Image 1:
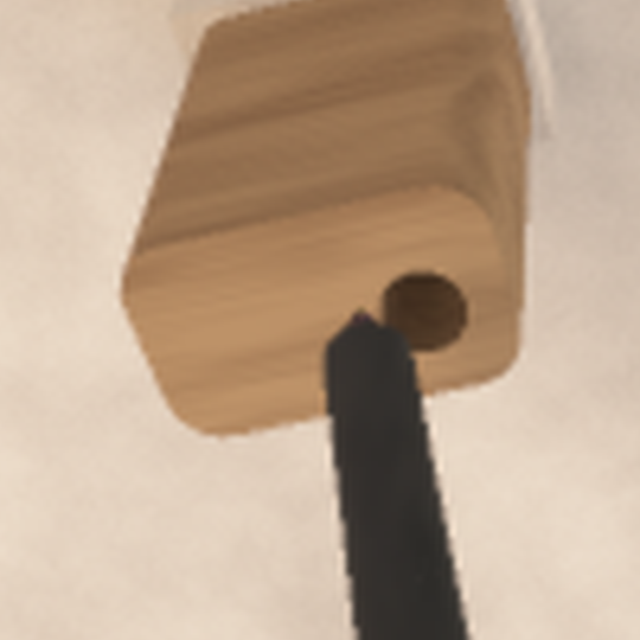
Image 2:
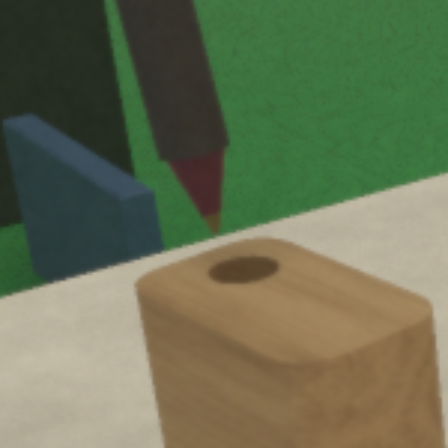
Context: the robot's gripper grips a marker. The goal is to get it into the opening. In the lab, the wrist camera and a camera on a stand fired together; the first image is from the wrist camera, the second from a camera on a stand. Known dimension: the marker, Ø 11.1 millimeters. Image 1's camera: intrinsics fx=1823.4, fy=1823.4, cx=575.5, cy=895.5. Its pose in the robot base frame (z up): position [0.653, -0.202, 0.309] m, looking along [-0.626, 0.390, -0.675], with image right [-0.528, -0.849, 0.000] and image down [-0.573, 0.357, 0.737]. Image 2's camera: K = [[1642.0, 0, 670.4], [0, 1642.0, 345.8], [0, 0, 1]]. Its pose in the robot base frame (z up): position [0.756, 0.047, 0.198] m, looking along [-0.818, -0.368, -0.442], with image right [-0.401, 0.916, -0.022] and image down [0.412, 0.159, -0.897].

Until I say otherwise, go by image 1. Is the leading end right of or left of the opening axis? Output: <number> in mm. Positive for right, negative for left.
-8.0

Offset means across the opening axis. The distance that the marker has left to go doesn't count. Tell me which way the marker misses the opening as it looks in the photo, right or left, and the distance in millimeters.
Left, 8.0 millimeters

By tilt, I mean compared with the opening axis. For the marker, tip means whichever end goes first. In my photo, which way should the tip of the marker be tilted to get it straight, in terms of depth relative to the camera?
Toward the camera

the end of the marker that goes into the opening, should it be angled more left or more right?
right

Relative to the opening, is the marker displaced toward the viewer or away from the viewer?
Toward the viewer

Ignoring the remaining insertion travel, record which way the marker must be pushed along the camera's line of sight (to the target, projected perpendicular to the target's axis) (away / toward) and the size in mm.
Away, 4.4 mm
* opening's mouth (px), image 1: [423, 312]
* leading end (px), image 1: [360, 312]
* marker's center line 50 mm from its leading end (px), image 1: [395, 532]
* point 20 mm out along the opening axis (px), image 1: [414, 396]
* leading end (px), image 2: [216, 233]
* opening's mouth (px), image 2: [243, 269]
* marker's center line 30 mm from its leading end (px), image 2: [166, 44]
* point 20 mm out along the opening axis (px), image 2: [226, 154]
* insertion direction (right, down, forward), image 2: [0.02, 0.90, 0.44]
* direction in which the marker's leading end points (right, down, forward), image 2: [0.16, 0.93, 0.35]
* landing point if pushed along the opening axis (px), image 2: [225, 292]
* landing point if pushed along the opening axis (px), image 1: [366, 271]

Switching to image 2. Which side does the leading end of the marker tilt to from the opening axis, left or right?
right

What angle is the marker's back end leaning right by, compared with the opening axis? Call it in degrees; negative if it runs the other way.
-6
